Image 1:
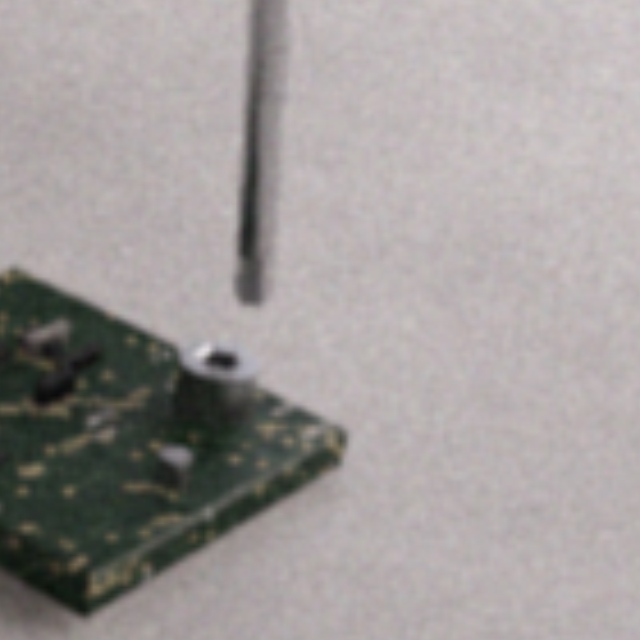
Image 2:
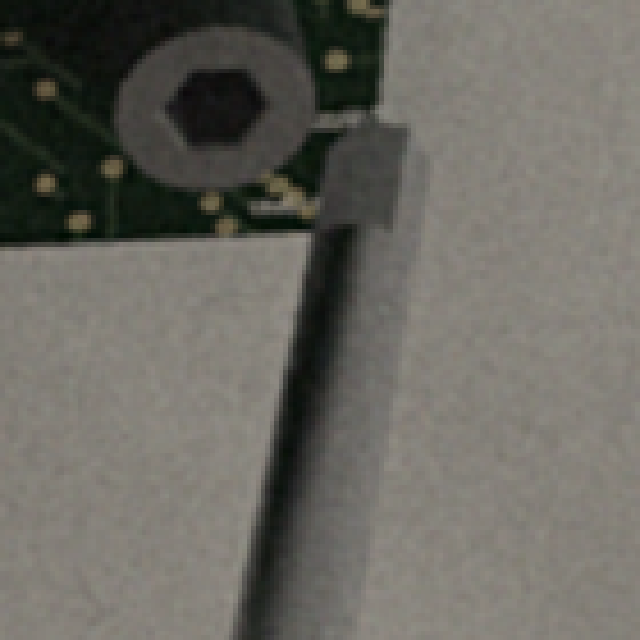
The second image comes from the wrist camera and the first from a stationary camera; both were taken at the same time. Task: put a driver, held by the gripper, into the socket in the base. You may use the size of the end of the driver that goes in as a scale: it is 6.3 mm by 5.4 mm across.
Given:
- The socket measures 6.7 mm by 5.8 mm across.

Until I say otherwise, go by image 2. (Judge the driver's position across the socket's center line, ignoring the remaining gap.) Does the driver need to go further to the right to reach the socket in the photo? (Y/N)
N
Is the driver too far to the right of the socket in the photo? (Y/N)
Y
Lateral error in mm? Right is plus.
9.1 mm
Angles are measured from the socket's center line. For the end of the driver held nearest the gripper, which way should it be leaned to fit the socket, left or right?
right
